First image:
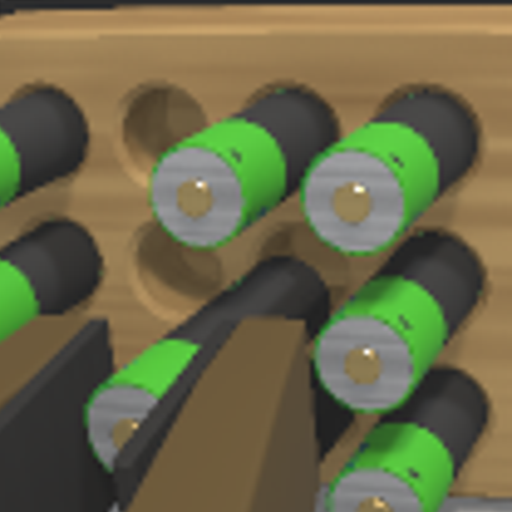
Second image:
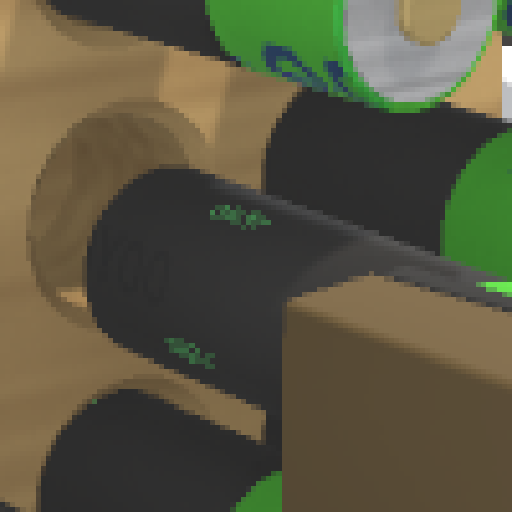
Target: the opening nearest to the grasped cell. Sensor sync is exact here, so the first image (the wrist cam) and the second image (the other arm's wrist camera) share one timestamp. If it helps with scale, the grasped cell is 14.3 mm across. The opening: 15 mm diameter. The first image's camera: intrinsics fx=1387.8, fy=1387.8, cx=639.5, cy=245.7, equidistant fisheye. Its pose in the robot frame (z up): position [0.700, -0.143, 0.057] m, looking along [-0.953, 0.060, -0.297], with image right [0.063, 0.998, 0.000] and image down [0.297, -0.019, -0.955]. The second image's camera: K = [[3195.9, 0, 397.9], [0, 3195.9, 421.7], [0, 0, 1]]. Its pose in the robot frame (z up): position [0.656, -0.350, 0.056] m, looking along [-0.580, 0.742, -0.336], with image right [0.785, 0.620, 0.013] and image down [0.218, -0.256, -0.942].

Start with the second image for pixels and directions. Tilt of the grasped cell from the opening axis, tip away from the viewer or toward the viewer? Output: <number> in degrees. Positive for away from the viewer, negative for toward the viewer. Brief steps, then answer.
If it were straight, the grasped cell would be seen about 40° from end-on
It's seen about 38° from end-on
Its tail end leans 40 - 38 = 2° toward the viewer, so its tip points away from the viewer
Final answer: 2

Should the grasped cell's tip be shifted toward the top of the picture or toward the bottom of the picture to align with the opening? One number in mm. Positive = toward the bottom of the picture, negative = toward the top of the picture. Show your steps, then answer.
Tip at (161, 259), opening at (125, 216)
Gap along the axis ≈ 4.5 mm
Pushed straight in, it lands at (125, 245)
Its miss has a component of 27.7 px toward the bottom of the picture
Scale that way ≈ 13.46 px/mm
Offset = 27.7 / 13.46 = 2.1 mm
Final answer: -2.1

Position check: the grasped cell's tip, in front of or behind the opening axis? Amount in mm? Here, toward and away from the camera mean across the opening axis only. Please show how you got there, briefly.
The second image: tip at (161, 259), opening at (125, 216)
The first image: tip at (288, 299), opening at (298, 276)
Let g be the gap along the axis, d the offset away from the second image's camera, and s the offset downward in the second image
s ≈ 2.1 mm
In the second image it looks 3.6 mm out along the axis: 0.63 g + 0.78 d - 0.01 s = 3.6
In the first image it looks 3.5 mm out along the axis: 0.47 g - 0.34 d + 0.81 s = 3.5
Solving: g = 4.5 mm, d = 1.0 mm
Final answer: 1.0 mm behind
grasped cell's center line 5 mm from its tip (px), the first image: (275, 310)
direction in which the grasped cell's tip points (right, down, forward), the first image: [0.15, -0.29, 0.94]
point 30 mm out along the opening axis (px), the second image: (388, 312)
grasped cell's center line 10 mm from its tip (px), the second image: (243, 292)
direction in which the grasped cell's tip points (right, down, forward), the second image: [-0.63, -0.27, 0.73]
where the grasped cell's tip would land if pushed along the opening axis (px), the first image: (298, 290)
